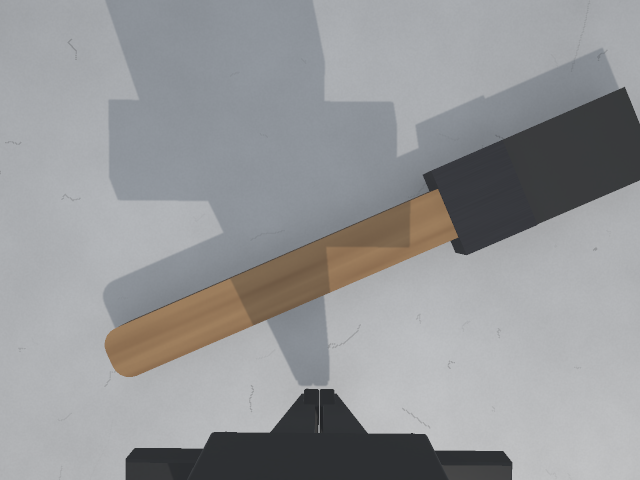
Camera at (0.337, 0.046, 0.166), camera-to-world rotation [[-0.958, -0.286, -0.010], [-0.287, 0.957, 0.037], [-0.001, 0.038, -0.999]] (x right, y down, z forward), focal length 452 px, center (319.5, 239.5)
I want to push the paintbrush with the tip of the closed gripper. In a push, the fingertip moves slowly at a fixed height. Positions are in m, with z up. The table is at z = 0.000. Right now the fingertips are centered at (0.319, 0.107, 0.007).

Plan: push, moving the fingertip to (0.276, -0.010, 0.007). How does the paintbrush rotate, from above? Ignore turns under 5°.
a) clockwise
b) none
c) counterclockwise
c
